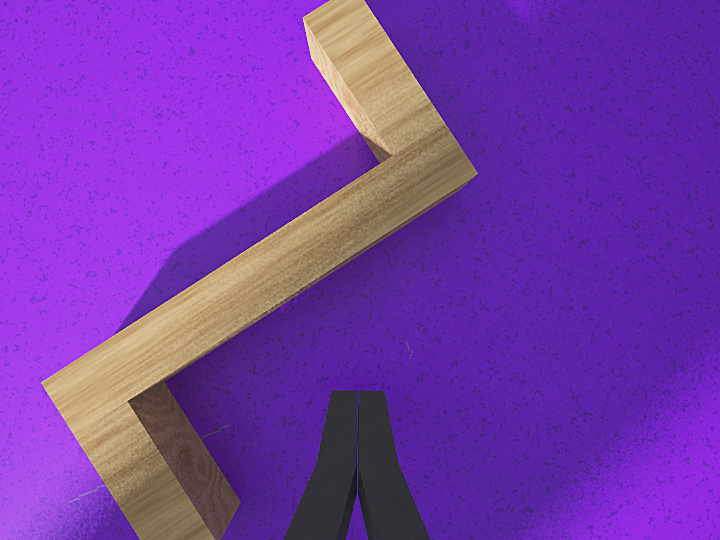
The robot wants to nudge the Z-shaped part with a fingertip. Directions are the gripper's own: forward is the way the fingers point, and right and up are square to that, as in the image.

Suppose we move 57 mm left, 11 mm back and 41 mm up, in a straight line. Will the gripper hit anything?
No.

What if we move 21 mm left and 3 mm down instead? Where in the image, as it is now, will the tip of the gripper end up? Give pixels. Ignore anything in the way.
(281, 413)

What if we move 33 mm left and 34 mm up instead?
(222, 295)
